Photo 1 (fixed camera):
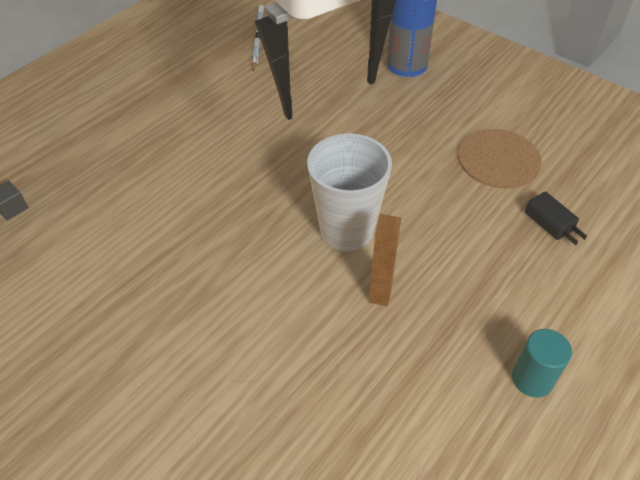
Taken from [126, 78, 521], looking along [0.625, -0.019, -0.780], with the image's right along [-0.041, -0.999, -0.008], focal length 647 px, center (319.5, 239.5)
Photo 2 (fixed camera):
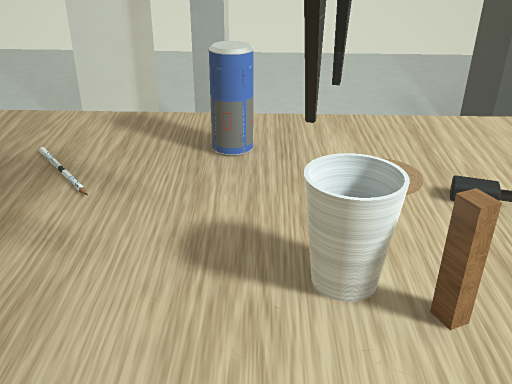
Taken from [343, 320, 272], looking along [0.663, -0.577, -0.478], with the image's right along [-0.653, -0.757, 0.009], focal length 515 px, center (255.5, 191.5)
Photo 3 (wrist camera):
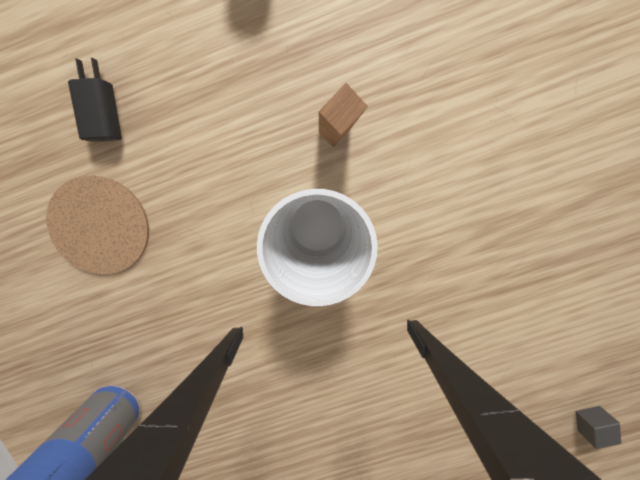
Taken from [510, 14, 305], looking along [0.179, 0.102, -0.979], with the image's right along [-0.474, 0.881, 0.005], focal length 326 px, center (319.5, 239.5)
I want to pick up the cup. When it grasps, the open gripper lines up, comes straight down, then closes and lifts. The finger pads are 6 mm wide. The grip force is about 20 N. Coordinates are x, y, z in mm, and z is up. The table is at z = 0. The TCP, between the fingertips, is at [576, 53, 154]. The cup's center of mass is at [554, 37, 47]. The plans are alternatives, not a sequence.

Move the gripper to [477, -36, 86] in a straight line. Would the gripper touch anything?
Yes.

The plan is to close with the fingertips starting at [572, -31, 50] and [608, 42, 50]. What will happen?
The fingers miss it, and close on air.
